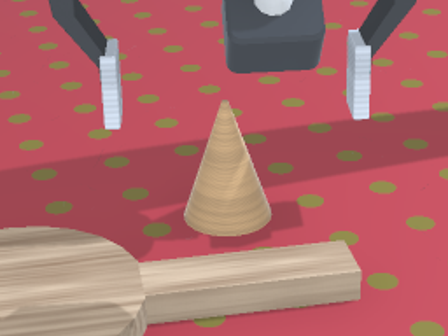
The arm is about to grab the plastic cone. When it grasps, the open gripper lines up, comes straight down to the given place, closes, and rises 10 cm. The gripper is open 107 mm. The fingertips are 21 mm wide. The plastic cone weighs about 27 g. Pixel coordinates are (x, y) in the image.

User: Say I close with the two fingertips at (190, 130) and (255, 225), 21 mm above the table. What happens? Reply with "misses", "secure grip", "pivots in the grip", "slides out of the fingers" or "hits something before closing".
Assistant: secure grip
